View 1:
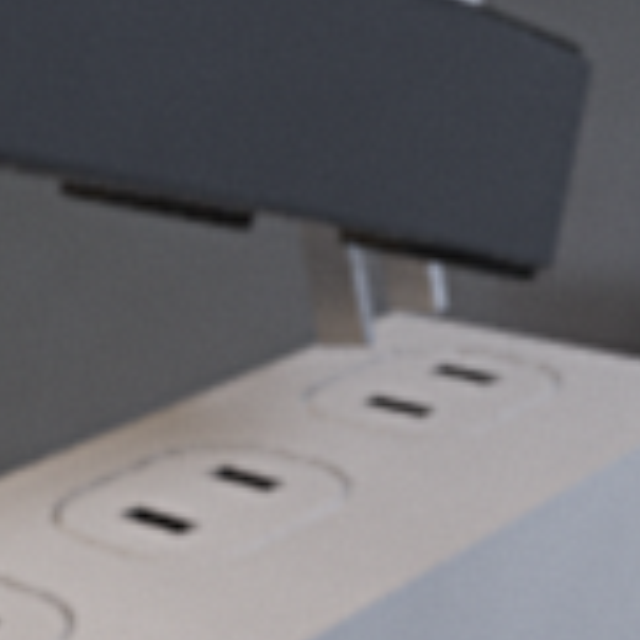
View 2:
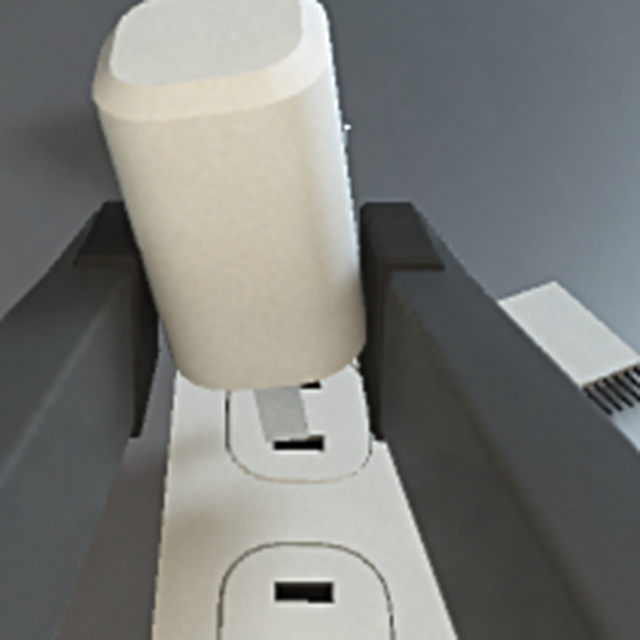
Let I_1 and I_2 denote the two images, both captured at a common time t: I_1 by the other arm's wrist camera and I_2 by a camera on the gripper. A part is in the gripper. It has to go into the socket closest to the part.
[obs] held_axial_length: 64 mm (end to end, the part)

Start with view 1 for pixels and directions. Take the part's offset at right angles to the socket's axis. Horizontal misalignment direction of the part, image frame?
left
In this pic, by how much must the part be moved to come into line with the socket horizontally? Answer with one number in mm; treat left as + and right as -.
-5.1 mm
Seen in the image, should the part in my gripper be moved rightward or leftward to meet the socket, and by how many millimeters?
Rightward, 5.1 mm
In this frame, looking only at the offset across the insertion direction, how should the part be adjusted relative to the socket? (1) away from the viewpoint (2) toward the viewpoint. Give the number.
1
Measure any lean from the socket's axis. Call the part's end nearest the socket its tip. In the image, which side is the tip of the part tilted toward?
Right
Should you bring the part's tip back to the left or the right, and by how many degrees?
The left, 9°
